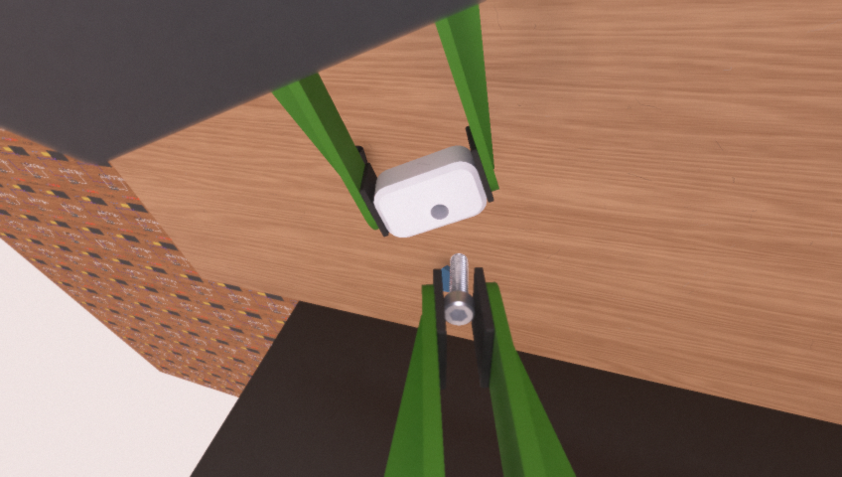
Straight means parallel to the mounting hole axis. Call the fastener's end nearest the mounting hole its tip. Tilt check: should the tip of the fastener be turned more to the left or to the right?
left

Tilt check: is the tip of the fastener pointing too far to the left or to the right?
right

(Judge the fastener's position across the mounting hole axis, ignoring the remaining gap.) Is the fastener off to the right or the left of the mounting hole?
It's off to the right.

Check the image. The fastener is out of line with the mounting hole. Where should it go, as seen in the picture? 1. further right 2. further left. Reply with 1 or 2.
2

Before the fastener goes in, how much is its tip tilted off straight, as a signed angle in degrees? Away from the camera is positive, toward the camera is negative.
+2°

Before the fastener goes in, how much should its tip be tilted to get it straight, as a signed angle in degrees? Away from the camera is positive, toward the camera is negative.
-2°

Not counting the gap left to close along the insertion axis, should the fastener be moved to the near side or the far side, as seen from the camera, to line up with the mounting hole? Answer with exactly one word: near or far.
far

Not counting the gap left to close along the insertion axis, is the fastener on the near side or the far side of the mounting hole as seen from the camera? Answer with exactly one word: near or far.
near

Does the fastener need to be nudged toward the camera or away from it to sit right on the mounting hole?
Away from it
